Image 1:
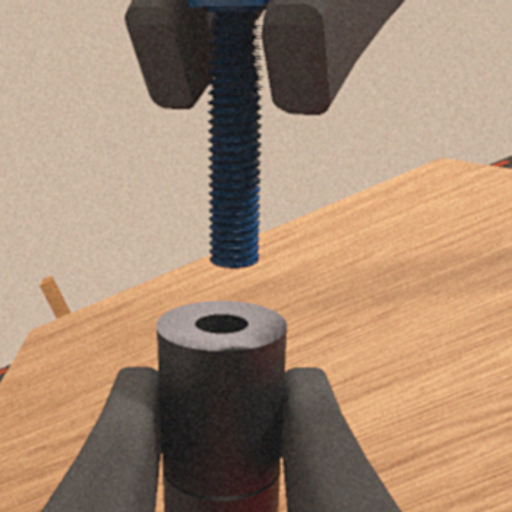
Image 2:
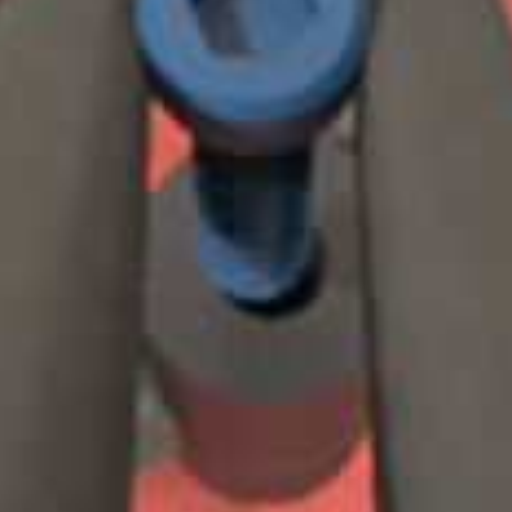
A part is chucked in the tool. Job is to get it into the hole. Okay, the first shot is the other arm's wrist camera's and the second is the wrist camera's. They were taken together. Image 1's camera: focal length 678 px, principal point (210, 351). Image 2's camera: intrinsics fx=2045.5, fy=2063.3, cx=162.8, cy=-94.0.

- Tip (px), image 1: (234, 261)
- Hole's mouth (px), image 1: (221, 323)
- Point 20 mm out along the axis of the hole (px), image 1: (222, 152)
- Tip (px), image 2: (252, 245)
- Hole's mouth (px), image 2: (270, 262)
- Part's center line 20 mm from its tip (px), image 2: (252, 105)
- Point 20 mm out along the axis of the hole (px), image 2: (276, 148)
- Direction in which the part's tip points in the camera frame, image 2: [0.04, 0.45, 0.89]
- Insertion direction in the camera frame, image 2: [0.03, 0.42, 0.91]
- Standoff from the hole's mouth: 8 mm
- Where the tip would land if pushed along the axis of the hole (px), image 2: (251, 282)
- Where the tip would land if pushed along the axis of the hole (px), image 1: (233, 321)

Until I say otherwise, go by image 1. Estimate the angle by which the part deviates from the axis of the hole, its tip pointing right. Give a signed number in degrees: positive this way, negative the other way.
0

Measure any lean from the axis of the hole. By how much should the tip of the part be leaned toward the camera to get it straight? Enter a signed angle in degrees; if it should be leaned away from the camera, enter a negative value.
2°
